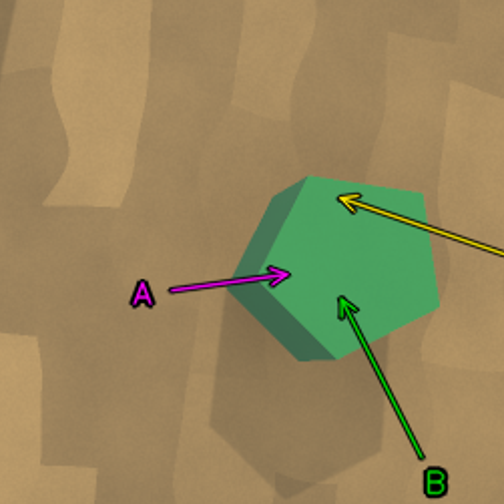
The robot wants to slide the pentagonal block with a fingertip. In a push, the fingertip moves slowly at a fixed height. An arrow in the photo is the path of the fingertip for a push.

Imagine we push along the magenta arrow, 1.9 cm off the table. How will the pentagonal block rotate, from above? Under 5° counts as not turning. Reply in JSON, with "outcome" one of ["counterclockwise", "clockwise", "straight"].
{"outcome": "straight"}
